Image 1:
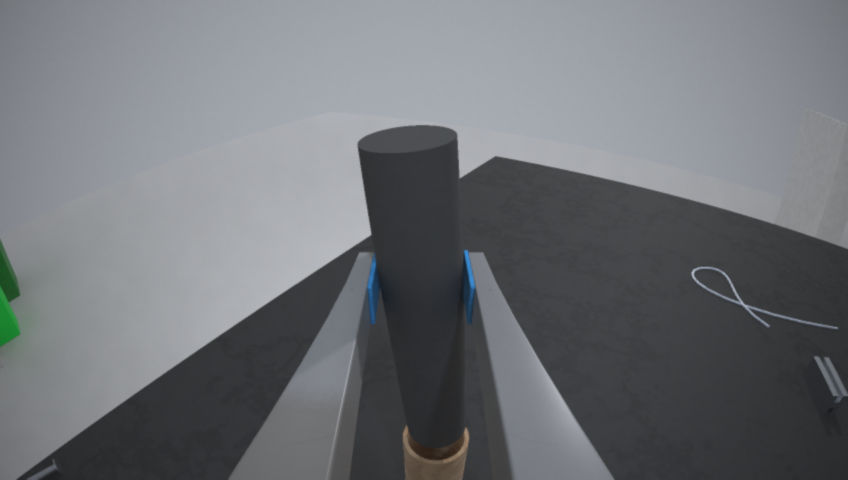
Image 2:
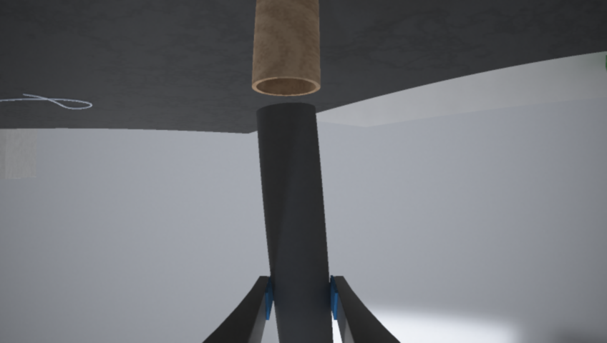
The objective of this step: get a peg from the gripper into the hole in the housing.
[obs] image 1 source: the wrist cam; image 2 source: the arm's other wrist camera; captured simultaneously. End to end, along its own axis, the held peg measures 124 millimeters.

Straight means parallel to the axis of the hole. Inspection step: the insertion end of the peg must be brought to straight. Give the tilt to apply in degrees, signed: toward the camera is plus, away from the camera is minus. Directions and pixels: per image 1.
2°
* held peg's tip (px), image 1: [436, 423]
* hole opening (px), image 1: [436, 436]
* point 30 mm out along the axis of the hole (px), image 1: [437, 396]
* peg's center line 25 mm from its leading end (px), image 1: [433, 389]
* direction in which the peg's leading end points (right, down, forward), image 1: [0.08, 0.87, 0.49]
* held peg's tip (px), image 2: [285, 110]
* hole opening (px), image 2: [286, 87]
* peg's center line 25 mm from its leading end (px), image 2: [290, 167]
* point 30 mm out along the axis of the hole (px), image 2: [285, 155]
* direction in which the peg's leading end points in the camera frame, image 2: [-0.08, -1.00, 0.03]
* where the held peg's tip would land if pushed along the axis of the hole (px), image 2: [286, 87]
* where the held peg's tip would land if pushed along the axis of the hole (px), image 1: [436, 436]
